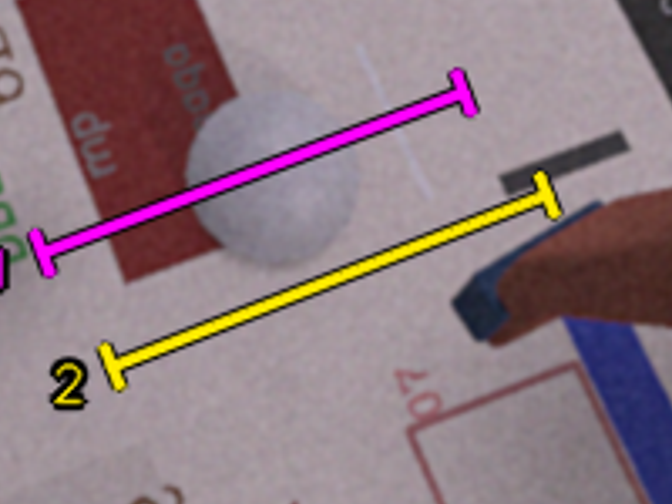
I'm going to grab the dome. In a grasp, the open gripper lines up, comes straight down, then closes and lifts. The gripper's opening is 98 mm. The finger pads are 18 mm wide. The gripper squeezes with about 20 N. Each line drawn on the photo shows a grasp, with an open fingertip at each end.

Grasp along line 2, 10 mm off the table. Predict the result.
The fingers miss it, and close on air.
